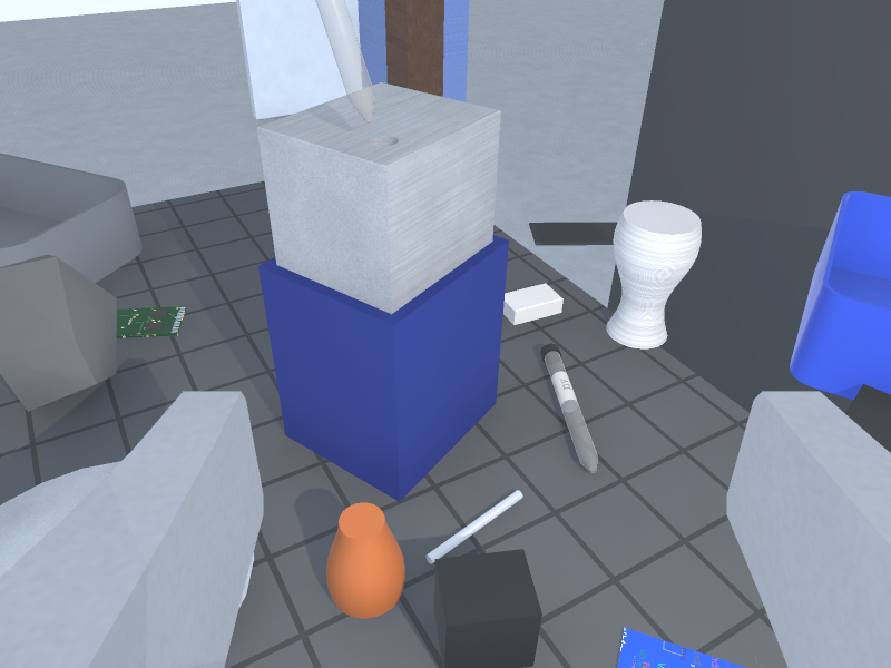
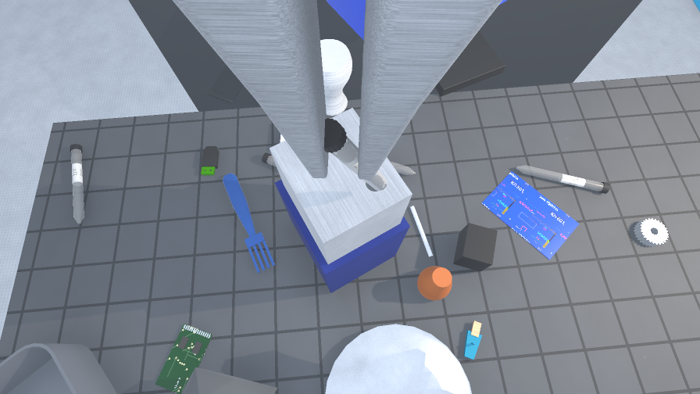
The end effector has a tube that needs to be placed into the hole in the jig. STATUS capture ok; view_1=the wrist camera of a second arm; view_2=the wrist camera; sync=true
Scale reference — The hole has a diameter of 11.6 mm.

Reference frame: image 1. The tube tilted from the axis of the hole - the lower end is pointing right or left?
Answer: right
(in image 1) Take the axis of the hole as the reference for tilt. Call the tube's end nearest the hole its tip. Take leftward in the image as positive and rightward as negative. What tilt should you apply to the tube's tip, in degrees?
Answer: 16°
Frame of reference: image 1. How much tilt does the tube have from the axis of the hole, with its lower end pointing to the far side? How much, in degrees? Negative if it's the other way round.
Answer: -13
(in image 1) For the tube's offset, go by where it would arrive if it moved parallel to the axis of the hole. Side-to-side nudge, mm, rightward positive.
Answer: 4 mm
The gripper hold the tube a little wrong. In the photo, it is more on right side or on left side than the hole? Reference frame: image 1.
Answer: Left side
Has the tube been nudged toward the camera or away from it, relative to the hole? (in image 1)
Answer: Toward it
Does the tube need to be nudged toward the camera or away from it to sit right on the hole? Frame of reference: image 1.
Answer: Away from it
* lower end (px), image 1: (369, 122)
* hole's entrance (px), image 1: (382, 140)
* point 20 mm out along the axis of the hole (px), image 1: (380, 85)
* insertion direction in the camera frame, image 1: [-0.02, 0.81, 0.59]
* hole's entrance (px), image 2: (374, 183)
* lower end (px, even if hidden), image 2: (382, 185)
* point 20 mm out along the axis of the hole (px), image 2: (377, 169)
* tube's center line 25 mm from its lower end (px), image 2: (372, 176)
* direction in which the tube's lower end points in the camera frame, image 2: [0.30, 0.18, 0.94]
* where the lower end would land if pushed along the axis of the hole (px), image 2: (381, 191)
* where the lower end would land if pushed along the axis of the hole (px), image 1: (371, 146)
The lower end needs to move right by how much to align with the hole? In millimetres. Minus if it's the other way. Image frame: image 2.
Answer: -5
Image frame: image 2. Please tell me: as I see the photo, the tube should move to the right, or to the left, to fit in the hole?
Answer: To the left
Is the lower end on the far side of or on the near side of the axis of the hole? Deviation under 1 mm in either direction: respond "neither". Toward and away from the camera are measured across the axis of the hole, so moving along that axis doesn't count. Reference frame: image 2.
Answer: near side
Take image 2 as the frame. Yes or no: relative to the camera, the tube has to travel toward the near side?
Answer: No
